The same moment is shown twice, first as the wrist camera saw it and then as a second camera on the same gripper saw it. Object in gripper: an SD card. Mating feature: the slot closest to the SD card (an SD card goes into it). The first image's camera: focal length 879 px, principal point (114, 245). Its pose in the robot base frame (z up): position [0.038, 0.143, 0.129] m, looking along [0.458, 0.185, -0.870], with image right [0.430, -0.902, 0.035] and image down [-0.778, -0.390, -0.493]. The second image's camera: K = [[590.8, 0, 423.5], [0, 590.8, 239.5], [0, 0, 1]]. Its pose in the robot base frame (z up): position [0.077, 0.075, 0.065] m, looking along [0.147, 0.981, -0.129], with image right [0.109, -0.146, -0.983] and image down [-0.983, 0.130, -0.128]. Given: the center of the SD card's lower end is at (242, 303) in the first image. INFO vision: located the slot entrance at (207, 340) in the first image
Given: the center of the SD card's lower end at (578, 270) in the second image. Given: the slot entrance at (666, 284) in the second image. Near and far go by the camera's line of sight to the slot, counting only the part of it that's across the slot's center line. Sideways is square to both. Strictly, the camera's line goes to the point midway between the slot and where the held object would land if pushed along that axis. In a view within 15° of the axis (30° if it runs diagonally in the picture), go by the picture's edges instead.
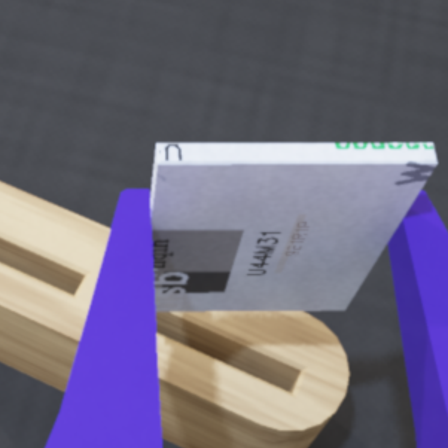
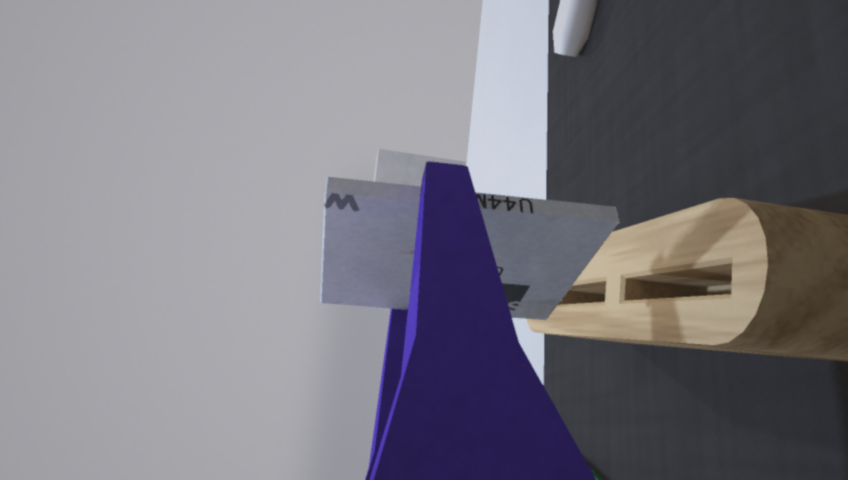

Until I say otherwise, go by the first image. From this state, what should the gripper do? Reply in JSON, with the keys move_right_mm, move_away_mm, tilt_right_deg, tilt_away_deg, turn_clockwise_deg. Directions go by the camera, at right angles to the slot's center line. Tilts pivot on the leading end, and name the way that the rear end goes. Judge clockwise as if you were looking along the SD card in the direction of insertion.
{"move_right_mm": -2.6, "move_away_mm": 0.3, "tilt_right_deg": 0, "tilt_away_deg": 2, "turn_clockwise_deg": 26}
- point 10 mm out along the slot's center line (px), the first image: (217, 307)
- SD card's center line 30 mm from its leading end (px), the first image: (292, 165)
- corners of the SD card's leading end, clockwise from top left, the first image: (140, 296), (342, 294), (344, 311), (140, 312)
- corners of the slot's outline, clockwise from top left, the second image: (622, 277), (729, 262), (728, 293), (620, 300)
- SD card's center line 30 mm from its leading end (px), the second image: (339, 249)
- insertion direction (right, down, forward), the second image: [0.98, 0.13, 0.13]
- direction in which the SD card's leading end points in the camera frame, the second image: [0.99, 0.09, 0.13]
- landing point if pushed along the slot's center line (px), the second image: (677, 283)
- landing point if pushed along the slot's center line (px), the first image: (225, 348)
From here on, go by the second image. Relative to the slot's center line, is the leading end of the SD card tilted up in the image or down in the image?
up
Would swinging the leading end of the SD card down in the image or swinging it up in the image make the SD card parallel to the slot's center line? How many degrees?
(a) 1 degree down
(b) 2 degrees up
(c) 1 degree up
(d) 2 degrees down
d
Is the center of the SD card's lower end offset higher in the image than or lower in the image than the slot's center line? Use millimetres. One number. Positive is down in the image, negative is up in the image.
-0.3
